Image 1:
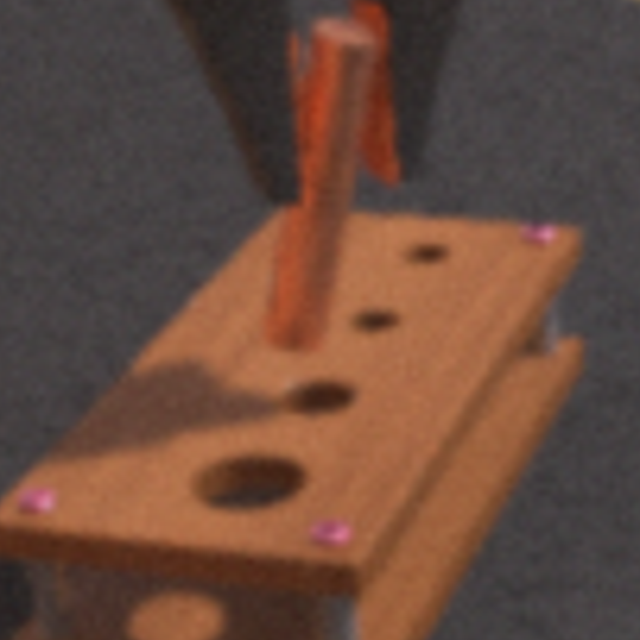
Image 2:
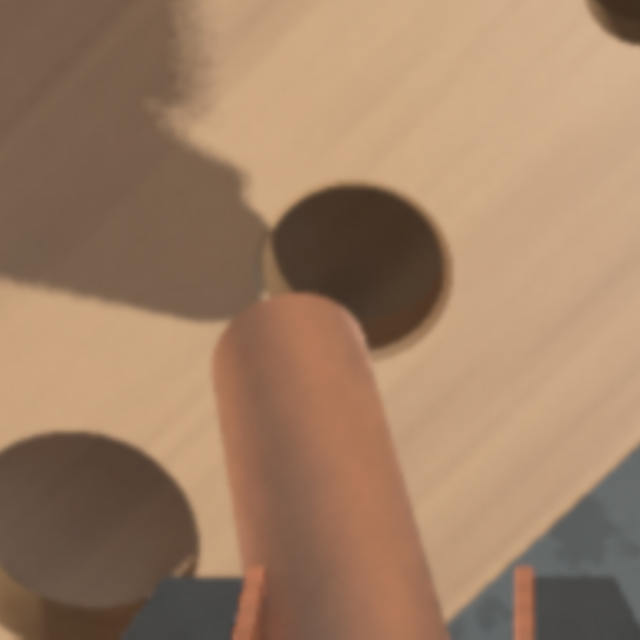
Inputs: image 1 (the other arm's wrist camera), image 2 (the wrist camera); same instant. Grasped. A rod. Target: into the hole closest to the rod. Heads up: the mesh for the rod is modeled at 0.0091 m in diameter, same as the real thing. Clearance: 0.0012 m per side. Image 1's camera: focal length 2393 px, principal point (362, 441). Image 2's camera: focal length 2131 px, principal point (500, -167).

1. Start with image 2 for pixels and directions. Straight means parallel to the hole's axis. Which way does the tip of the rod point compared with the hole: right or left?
Left
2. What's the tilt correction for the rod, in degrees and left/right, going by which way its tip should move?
13° right
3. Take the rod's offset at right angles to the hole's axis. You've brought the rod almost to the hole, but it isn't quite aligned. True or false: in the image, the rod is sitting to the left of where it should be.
True
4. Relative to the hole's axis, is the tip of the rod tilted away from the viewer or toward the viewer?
Toward
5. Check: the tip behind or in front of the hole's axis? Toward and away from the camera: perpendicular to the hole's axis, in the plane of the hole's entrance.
Behind
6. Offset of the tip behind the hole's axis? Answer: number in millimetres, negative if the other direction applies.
1
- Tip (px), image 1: (293, 338)
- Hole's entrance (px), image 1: (315, 396)
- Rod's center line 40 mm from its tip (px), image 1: (338, 74)
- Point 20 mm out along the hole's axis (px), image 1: (305, 270)
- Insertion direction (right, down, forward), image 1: [0.07, 0.89, 0.46]
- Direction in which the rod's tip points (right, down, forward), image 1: [-0.17, 0.88, 0.45]
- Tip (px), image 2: (289, 361)
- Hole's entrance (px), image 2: (353, 272)
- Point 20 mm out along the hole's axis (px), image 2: (328, 428)
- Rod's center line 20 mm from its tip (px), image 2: (336, 578)
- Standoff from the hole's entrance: 10 mm
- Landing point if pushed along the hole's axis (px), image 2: (305, 285)
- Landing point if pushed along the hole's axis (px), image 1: (299, 403)
